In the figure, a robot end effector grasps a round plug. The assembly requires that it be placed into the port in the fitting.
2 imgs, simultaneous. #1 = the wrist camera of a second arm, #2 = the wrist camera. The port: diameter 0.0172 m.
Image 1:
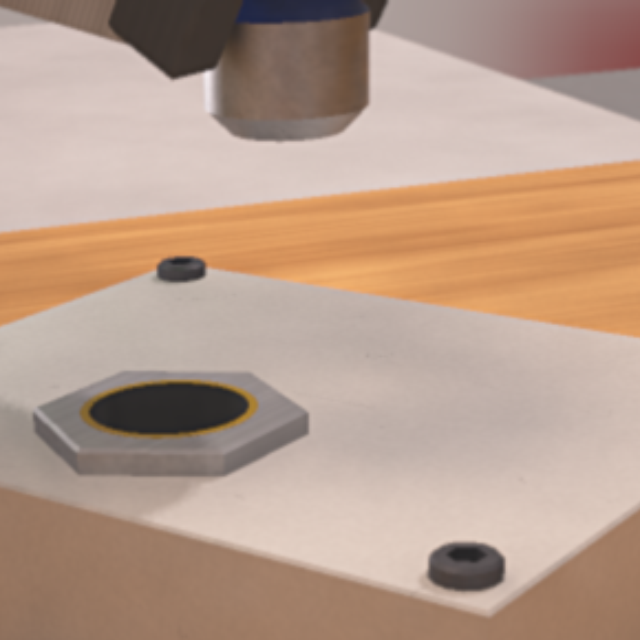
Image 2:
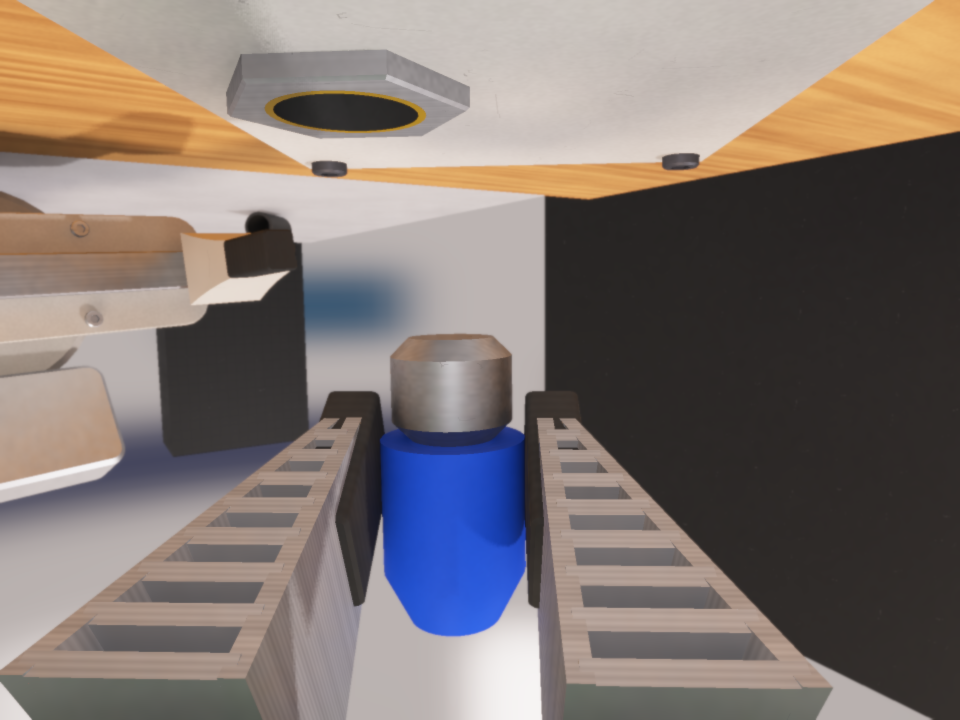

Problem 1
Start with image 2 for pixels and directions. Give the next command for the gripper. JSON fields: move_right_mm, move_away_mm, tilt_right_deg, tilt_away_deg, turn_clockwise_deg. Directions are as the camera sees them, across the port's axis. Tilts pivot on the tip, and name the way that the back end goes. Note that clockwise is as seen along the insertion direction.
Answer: {"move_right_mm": -12.6, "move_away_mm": -6.0, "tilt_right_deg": 0, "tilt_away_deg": 0, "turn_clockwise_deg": 0}
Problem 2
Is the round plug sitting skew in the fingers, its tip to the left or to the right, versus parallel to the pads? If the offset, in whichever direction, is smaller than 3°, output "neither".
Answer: neither
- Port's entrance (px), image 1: [169, 407]
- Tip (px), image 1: [287, 130]
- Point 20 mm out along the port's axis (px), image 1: [159, 220]
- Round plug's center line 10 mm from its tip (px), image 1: [285, 27]
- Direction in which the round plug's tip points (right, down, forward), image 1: [0.03, 0.89, 0.45]
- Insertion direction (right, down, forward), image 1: [0.04, 0.89, 0.45]
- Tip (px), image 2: [450, 336]
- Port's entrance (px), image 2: [347, 114]
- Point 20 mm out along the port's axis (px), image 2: [352, 280]
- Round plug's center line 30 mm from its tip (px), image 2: [454, 547]
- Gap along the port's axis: 0.0277 m
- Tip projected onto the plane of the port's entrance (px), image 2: [447, 128]
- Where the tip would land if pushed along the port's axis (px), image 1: [292, 391]
